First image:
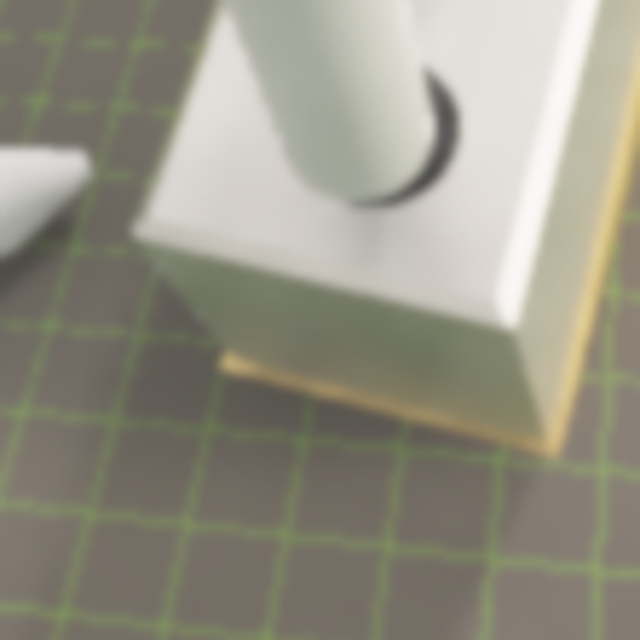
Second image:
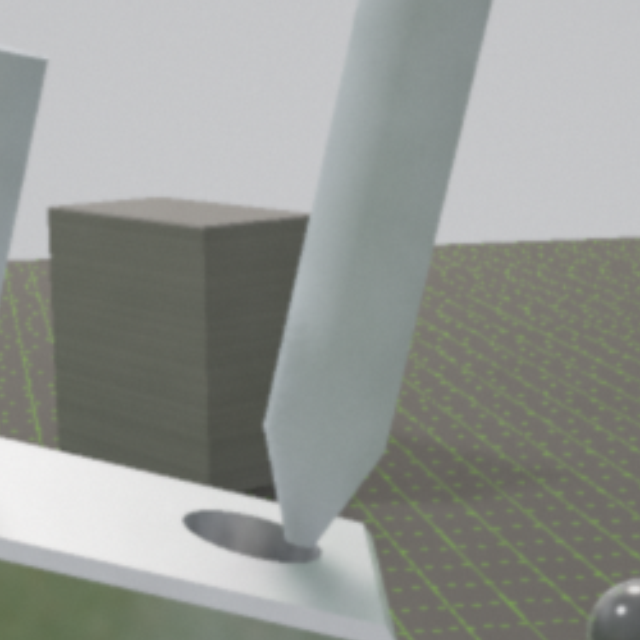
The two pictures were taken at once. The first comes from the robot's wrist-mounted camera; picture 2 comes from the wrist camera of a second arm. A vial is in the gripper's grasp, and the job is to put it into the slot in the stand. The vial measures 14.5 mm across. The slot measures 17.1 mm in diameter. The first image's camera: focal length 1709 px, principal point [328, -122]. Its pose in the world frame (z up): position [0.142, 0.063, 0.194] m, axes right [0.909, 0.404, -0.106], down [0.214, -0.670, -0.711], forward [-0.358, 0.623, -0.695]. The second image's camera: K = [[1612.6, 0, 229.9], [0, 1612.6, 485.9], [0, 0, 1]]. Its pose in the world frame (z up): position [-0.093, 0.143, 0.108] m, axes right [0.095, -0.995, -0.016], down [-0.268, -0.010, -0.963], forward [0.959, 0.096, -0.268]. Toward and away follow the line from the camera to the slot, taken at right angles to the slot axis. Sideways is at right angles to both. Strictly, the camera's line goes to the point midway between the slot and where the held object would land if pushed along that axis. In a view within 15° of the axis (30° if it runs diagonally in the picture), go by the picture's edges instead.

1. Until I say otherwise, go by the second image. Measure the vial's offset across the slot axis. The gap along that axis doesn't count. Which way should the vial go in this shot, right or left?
It should go left.
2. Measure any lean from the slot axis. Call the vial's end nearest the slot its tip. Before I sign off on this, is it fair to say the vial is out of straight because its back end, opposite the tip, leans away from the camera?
Yes
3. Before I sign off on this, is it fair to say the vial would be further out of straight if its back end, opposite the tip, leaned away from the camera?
Yes
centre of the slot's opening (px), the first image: [380, 130]
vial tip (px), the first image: [372, 183]
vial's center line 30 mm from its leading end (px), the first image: [332, 51]
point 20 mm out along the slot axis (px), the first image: [346, 46]
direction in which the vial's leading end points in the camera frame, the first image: [0.14, 0.53, 0.84]
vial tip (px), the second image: [300, 542]
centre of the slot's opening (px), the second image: [252, 535]
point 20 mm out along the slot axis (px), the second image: [293, 374]
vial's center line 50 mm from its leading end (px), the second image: [397, 121]
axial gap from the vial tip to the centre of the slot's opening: 0.2 mm
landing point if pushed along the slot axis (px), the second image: [299, 544]
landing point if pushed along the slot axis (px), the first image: [373, 184]
